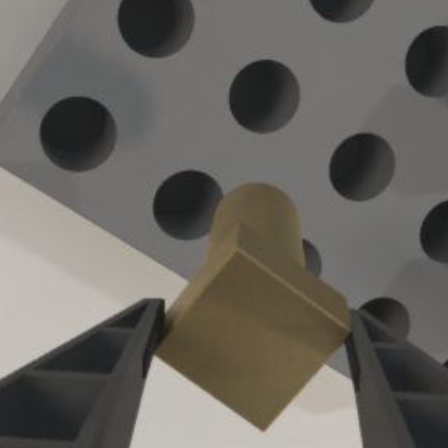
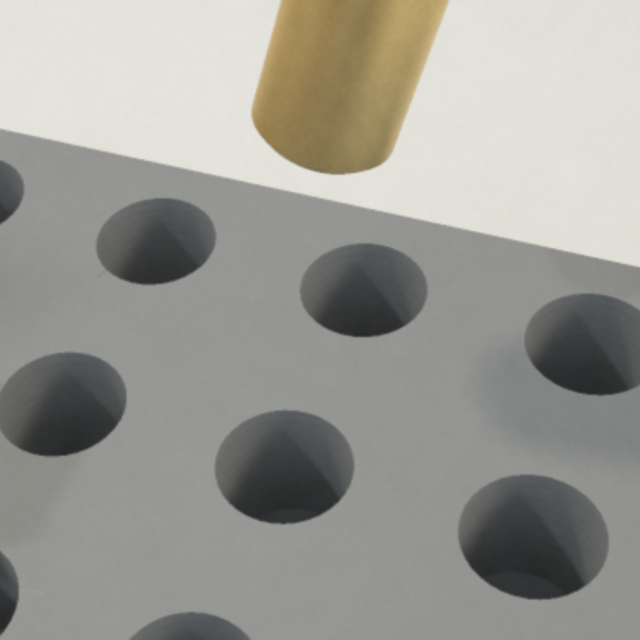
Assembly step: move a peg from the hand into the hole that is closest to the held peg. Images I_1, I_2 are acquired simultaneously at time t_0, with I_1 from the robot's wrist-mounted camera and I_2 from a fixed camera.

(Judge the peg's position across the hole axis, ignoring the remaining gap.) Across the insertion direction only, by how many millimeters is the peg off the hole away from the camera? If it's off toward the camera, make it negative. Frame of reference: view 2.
-9.5 mm

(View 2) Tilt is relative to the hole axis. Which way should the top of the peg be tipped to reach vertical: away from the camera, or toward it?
toward

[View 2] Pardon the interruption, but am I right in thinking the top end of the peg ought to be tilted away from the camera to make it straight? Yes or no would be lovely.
No

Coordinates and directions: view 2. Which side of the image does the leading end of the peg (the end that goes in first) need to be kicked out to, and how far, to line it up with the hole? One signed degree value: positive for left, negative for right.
-16°

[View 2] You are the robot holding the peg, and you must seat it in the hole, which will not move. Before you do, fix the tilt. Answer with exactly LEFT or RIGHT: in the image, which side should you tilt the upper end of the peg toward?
LEFT

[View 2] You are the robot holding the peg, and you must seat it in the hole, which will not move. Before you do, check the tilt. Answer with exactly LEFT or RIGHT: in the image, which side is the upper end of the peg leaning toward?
RIGHT

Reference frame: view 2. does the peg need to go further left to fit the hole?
no
